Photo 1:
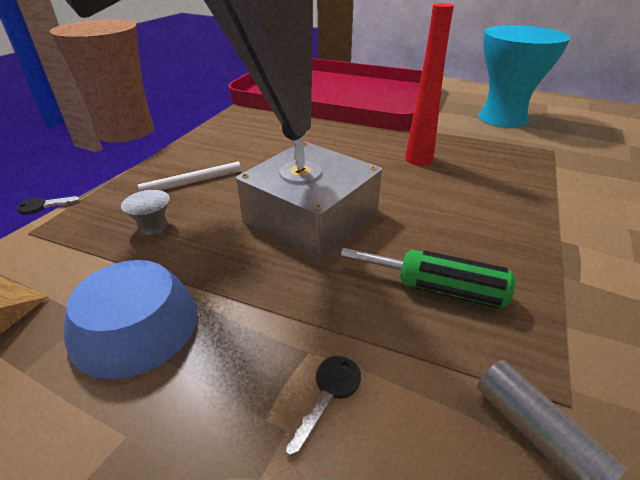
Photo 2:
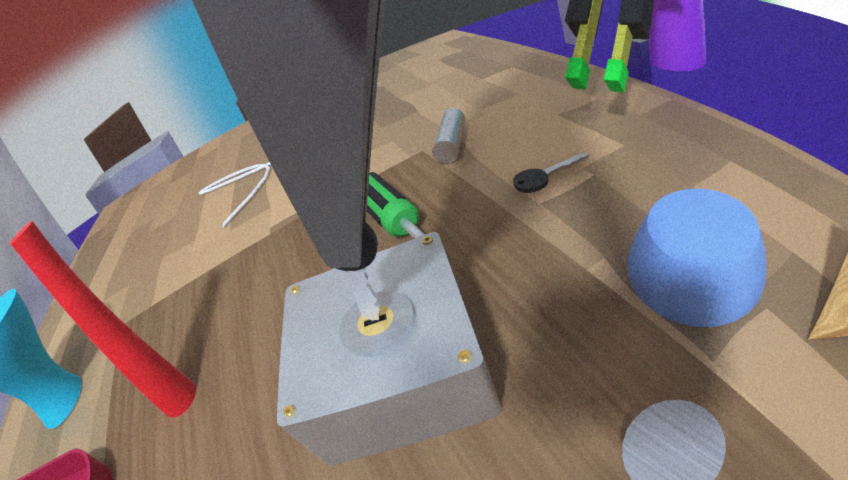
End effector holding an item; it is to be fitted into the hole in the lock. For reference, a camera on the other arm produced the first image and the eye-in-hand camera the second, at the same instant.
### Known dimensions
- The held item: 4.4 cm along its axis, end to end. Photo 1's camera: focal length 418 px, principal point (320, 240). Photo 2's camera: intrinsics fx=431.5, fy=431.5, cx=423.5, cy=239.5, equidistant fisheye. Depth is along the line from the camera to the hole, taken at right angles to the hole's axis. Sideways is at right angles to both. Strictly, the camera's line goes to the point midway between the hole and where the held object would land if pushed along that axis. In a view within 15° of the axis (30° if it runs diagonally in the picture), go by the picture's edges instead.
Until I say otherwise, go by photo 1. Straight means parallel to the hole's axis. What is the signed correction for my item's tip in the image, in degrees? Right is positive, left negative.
-3°

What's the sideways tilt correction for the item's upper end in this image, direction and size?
Right, 3°

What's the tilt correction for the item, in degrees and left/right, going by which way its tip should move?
3° left

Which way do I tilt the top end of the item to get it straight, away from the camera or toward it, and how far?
Away from the camera, 6 degrees

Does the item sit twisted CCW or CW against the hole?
It sits twisted 10° CW.

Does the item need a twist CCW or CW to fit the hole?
It needs a 10° twist CCW.

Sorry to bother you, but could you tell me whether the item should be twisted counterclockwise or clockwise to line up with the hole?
Counterclockwise
